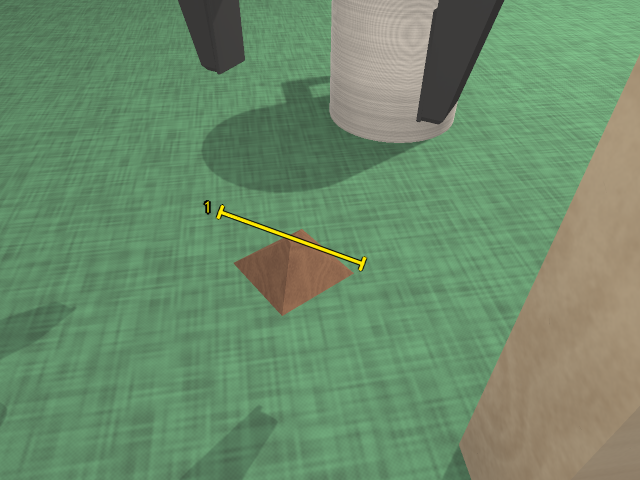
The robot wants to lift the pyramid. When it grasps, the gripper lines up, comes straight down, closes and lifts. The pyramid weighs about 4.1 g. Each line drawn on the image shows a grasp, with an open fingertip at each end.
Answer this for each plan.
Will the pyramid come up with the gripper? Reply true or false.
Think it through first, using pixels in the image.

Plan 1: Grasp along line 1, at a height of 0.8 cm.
Open fingertips: (220, 212) and (362, 263)
Way in: clear.
The fingers overlap it by 0.7 cm from their tips.
They meet a corner or a slope.
That's too steep for friction to hold.
Answer: false
